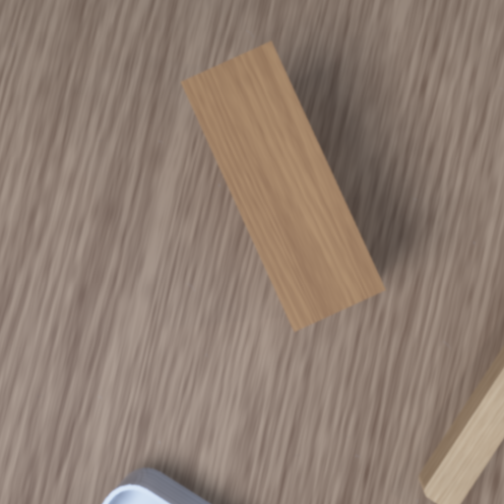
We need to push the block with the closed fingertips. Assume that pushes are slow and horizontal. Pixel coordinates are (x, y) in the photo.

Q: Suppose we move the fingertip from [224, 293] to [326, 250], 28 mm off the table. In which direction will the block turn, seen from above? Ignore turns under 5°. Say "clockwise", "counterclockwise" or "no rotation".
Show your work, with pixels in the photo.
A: In the photo, it goes mostly right.
The center of mass is at [287, 193].
The push's line passes below the center of mass.
Pushing right, below the center of mass, turns it counterclockwise.
Answer: counterclockwise
